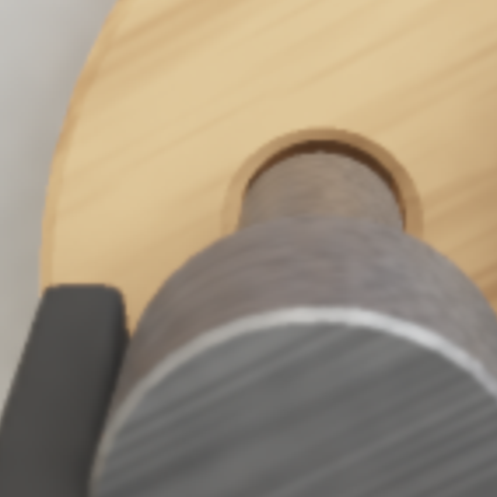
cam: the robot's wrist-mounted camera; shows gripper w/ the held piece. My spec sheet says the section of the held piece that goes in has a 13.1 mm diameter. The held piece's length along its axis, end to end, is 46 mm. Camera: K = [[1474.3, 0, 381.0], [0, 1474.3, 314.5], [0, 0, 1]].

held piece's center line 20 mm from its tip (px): (319, 326)
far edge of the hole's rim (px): (322, 304)
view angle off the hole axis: 20°
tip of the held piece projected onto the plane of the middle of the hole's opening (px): (319, 187)
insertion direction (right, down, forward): [-0.04, -0.39, 0.92]
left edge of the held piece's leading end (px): (254, 226)

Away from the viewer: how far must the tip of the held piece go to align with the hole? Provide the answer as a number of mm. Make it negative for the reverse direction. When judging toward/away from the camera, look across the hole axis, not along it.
3.5
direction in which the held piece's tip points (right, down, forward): [-0.04, -0.39, 0.92]
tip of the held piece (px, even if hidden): (319, 226)
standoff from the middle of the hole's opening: 10.1 mm
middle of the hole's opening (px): (322, 226)
